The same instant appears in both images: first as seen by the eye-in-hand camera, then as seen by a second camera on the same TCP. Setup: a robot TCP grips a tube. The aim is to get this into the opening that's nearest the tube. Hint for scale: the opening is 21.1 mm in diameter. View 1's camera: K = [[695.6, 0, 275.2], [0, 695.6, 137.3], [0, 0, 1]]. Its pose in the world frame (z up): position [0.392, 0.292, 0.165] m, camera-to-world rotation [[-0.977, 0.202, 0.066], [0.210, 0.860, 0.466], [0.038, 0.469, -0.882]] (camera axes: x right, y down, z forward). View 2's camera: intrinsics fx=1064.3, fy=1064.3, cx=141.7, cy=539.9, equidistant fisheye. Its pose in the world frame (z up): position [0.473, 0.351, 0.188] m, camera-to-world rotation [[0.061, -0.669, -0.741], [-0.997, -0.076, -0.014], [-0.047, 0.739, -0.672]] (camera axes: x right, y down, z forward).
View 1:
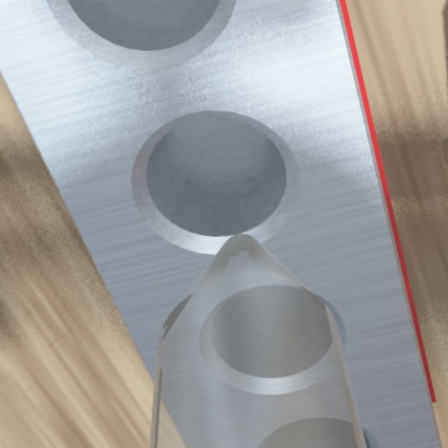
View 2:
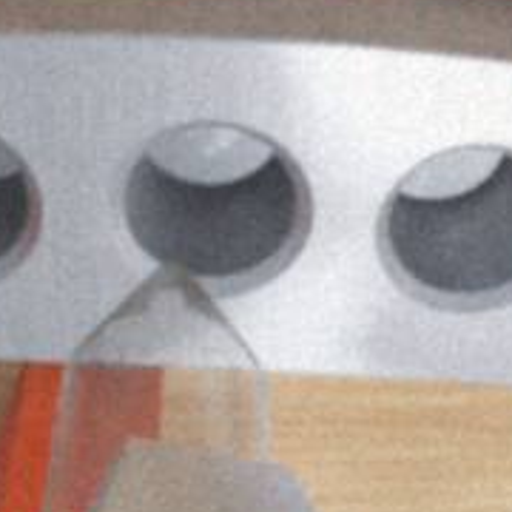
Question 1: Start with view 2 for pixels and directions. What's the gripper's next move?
Tilt the tube's back end 3° towards the camera, pivoting on its tip. Shift the tube 4.2 mm right and 2.7 mm towards the camera. Then guide it straight in.

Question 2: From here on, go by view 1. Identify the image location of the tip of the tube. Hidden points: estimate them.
[241, 249]

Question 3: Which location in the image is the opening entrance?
[216, 186]

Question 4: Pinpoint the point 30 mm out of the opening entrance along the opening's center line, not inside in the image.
[205, 331]

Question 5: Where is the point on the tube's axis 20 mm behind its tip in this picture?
[250, 358]

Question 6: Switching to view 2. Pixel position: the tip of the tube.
[171, 281]

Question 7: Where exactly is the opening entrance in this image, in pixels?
[210, 213]

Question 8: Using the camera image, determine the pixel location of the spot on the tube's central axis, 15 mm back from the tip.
[166, 369]

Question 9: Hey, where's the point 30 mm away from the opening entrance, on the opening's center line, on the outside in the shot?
[210, 369]

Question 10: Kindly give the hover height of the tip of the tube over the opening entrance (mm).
11.0

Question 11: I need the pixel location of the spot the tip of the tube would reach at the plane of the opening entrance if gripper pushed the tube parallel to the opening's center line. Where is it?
[174, 231]

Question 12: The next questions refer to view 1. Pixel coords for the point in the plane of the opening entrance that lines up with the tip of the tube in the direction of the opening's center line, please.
[242, 204]

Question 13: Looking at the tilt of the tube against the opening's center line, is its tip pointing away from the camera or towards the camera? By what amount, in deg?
0°

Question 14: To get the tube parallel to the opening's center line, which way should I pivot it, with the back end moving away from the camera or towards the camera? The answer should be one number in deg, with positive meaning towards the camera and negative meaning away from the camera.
0

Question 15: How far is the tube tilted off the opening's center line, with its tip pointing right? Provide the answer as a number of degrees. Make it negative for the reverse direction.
-3

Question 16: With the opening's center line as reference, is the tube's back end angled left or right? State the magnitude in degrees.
3° right
